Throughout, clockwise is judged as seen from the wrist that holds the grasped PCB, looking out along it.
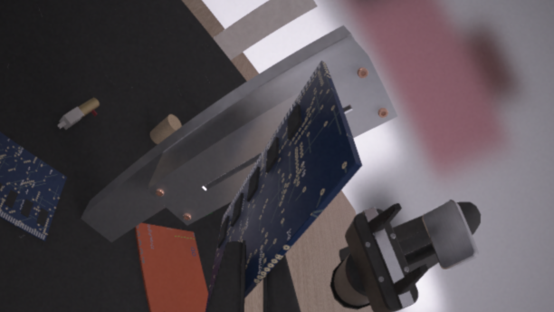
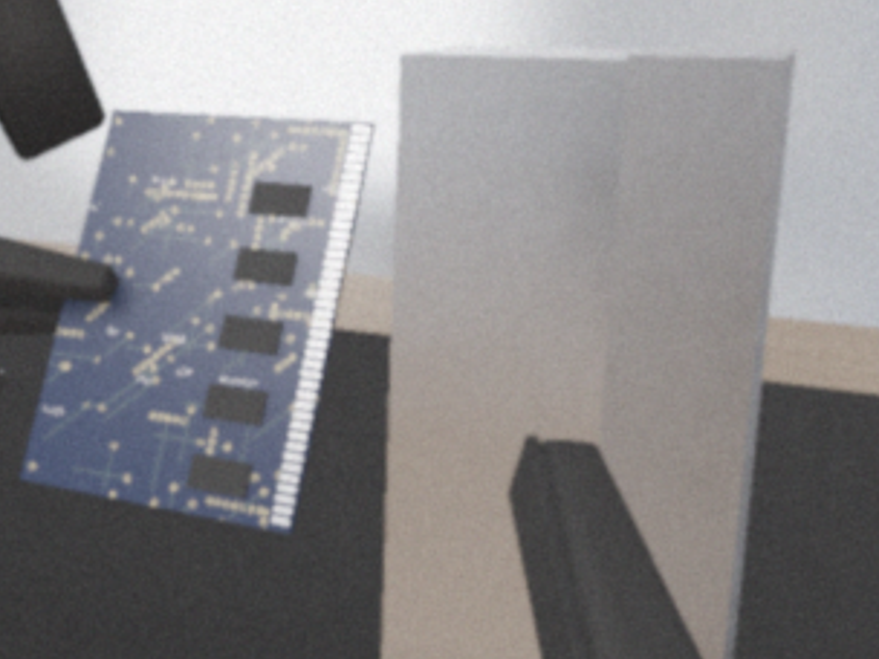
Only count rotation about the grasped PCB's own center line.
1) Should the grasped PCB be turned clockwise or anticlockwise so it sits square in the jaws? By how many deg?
25.2 deg anticlockwise
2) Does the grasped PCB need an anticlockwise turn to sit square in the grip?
yes
